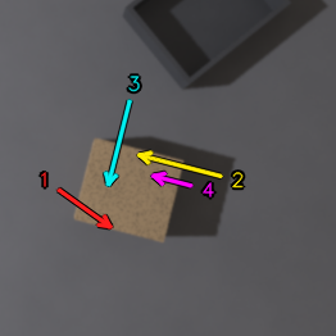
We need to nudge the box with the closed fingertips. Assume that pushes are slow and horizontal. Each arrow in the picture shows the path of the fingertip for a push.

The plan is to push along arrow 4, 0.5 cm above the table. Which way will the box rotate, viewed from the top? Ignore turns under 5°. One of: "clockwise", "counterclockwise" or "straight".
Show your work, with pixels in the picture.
The push goes from (190, 185) to (153, 175).
In the picture, it goes mostly left.
The center of mass is at (127, 189).
The push's line passes above the center of mass.
Pushing left, above the center of mass, turns it counterclockwise.
Answer: counterclockwise
